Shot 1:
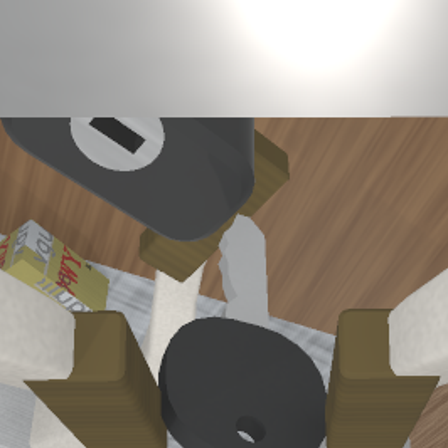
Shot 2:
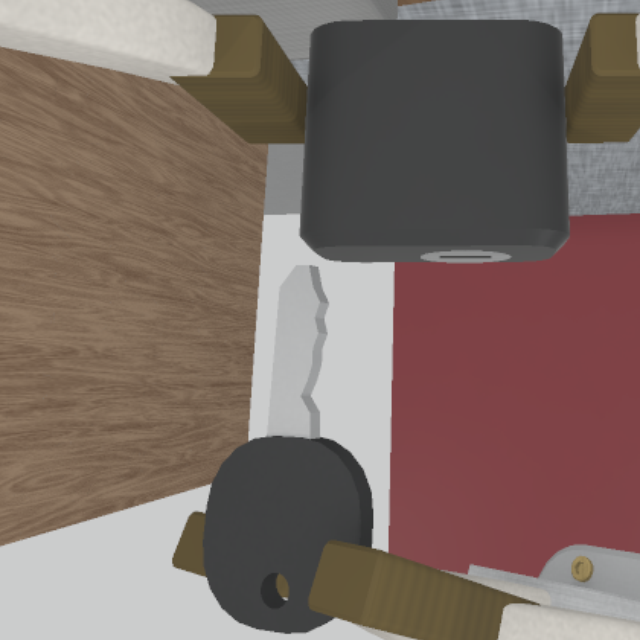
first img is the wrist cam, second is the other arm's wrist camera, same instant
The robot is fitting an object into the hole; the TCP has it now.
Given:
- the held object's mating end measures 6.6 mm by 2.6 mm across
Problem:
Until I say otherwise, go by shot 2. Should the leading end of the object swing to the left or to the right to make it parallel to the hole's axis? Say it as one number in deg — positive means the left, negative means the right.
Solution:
1

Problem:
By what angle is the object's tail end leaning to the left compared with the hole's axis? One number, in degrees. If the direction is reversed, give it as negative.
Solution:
1

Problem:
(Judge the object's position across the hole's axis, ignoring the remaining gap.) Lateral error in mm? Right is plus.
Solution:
-21.8 mm

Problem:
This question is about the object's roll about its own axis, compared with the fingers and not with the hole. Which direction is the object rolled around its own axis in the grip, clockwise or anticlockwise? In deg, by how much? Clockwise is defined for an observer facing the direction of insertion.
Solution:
24° clockwise

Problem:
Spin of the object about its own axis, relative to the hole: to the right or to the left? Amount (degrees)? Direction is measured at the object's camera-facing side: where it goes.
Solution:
18° left
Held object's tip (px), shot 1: x=240, y=221
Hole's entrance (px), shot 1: x=117, y=131
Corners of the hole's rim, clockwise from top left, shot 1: x=100, y=108, x=146, y=139, x=133, y=154, x=88, y=124
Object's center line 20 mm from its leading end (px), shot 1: x=243, y=319
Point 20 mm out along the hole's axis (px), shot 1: x=104, y=229
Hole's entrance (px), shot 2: x=465, y=257
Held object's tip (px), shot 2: x=307, y=266
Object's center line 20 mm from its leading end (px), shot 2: x=295, y=418
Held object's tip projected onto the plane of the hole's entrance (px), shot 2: x=307, y=257
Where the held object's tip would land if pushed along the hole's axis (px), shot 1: x=240, y=216

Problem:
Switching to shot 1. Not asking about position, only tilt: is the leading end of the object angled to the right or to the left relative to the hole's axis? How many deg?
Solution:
1° left
